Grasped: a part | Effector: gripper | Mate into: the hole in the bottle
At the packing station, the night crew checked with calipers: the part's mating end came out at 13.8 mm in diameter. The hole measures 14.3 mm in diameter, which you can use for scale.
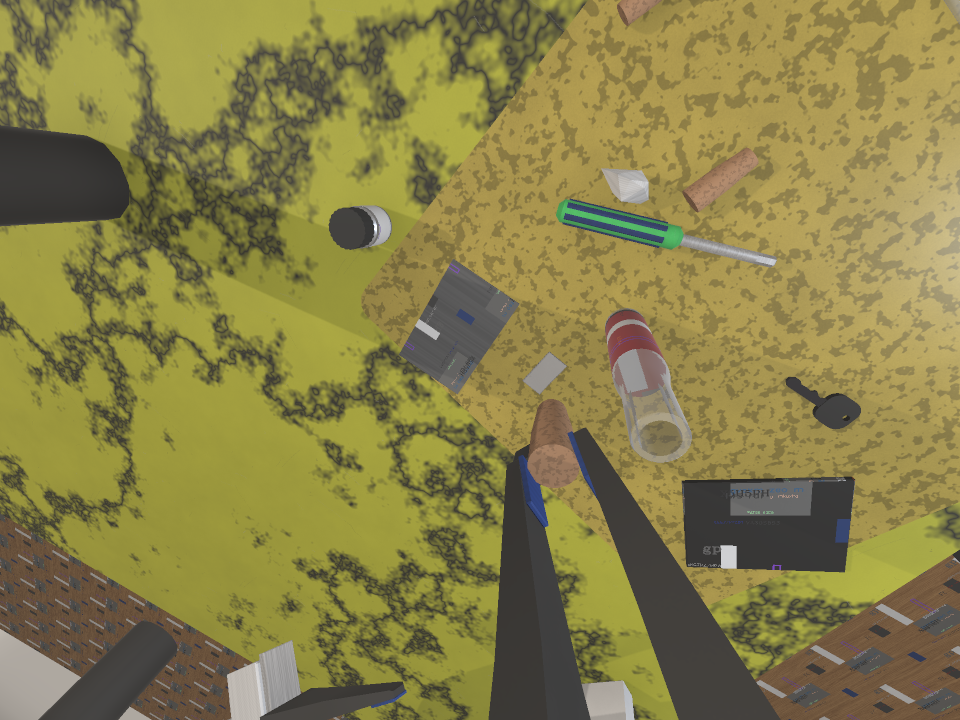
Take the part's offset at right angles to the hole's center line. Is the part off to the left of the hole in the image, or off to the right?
It's off to the left.
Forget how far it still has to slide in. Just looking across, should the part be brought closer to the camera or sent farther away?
farther away
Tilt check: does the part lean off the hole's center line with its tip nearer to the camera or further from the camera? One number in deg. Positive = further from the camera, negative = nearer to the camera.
0.8
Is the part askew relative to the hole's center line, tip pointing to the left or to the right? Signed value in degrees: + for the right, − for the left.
-4.9
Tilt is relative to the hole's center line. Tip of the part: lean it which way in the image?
Right
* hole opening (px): (660, 438)
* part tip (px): (551, 412)
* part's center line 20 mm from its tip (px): (552, 441)
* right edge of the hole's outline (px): (682, 437)
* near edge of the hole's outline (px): (659, 420)
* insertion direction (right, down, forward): [0.23, -0.36, 0.90]
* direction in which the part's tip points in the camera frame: [0.15, -0.34, 0.93]
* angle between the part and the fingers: 10.7°
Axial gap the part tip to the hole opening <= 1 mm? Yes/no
yes
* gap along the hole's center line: 0.6 mm
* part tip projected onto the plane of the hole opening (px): (551, 411)
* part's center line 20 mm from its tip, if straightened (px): (547, 442)
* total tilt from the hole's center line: 4.9°
